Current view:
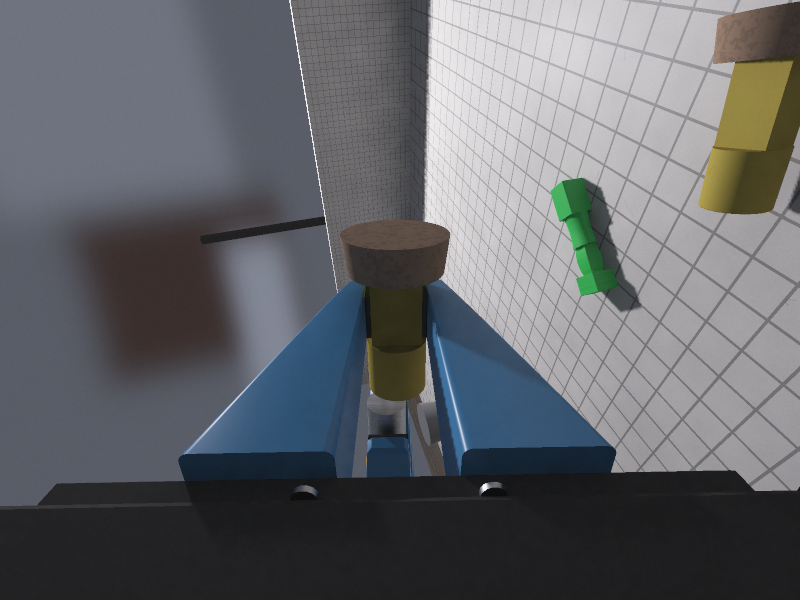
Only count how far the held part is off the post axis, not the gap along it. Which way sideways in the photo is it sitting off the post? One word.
right
